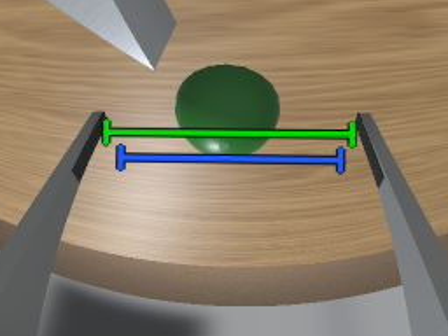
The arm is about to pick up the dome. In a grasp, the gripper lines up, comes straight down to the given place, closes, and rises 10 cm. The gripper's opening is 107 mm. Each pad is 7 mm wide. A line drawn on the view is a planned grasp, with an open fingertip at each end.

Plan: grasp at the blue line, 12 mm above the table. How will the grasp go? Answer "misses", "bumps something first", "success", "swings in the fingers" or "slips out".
misses
